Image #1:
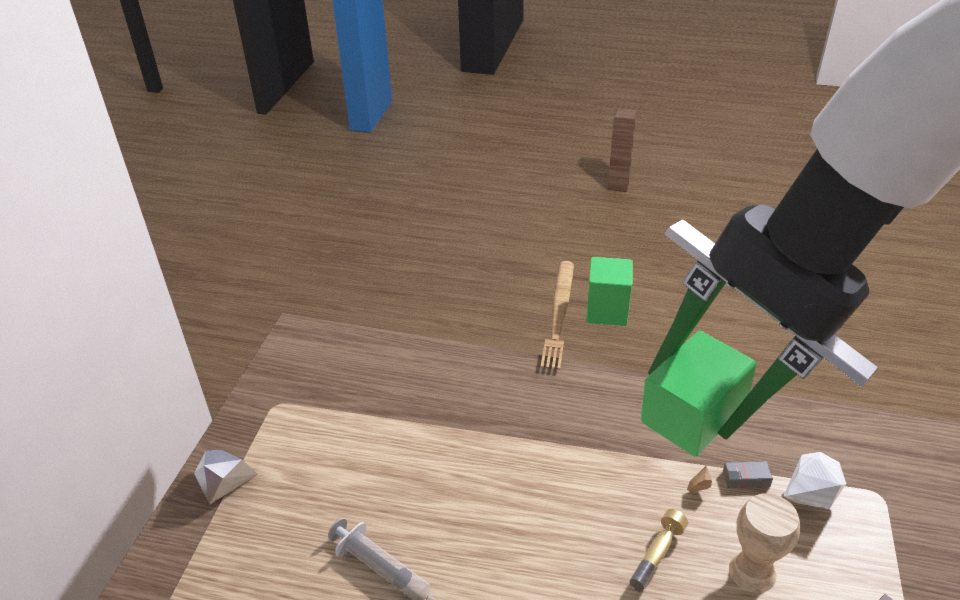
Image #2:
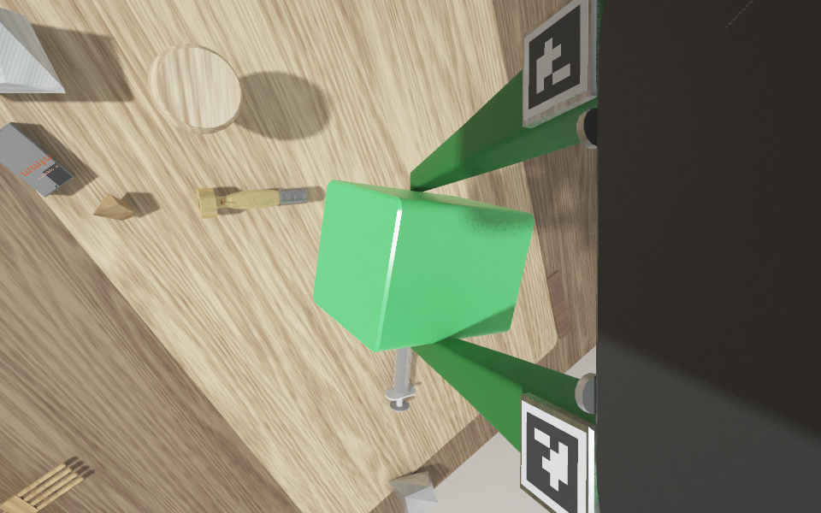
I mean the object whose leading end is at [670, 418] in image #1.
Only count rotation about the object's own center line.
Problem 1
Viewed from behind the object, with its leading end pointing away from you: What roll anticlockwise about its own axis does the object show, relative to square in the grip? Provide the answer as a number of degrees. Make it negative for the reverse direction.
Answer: -15
